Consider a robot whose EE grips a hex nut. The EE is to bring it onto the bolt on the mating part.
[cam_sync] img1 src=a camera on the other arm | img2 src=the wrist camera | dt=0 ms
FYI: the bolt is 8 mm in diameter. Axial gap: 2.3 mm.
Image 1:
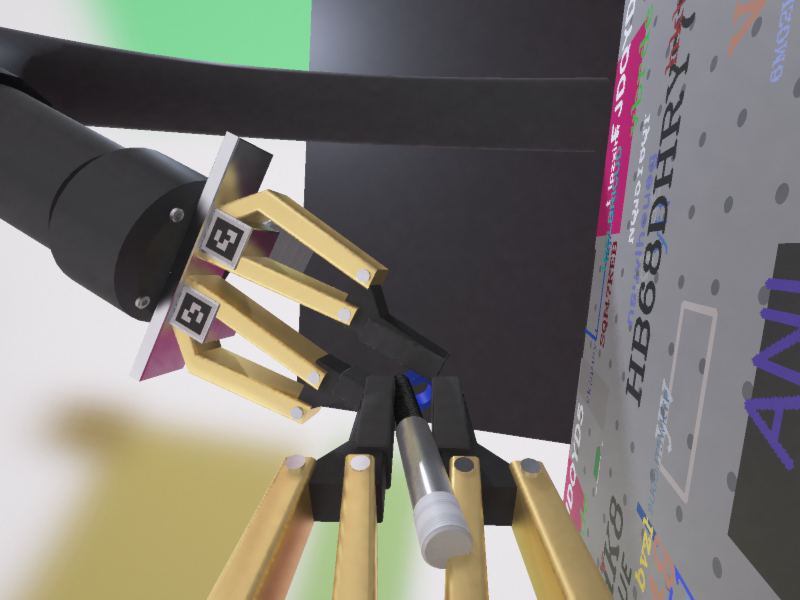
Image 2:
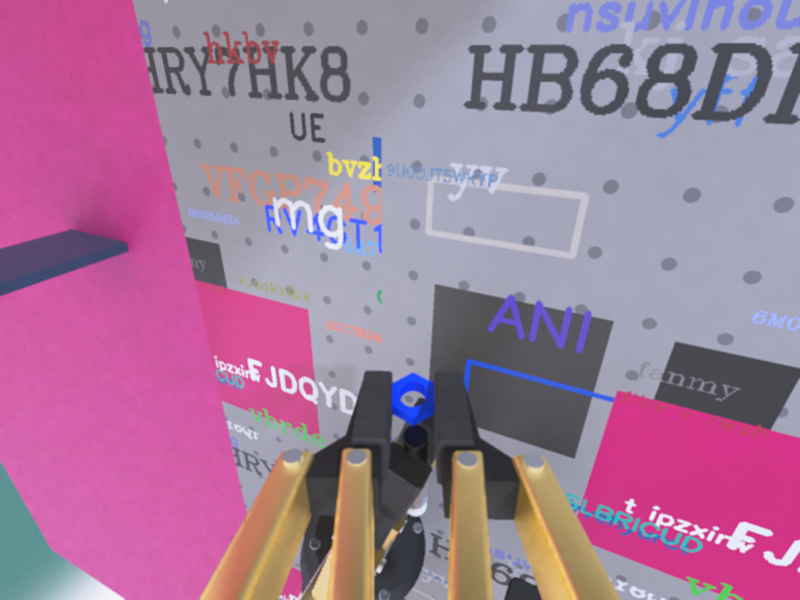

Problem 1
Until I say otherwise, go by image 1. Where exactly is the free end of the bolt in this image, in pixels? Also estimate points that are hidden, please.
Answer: (398, 384)
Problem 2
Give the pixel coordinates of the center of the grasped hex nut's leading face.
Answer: (421, 393)
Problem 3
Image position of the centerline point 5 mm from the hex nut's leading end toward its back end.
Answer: (418, 386)
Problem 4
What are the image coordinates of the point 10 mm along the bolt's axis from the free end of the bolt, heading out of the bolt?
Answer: (394, 371)
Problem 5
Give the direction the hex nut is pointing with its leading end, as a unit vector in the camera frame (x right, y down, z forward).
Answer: [0.19, 0.27, -0.94]
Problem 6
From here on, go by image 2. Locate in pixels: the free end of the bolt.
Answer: (415, 436)
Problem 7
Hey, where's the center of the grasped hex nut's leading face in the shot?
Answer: (413, 403)
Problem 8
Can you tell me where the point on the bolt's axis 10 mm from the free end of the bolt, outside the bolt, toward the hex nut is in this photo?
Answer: (415, 421)
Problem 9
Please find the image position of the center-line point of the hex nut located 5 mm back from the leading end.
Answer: (413, 396)
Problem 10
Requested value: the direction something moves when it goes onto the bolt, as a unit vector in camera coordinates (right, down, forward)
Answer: [0.03, 0.66, 0.75]
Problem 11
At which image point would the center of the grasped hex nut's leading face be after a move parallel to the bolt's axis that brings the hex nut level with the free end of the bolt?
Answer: (413, 406)
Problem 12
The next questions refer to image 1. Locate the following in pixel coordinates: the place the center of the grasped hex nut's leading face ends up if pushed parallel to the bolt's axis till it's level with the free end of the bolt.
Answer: (422, 396)
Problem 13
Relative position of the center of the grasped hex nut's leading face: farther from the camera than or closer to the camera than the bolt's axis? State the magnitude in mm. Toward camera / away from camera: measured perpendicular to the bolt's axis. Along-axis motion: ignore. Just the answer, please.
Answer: 7.4 mm farther
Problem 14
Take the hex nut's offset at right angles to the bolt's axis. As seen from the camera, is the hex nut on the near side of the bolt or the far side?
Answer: far
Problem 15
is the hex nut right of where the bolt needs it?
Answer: yes
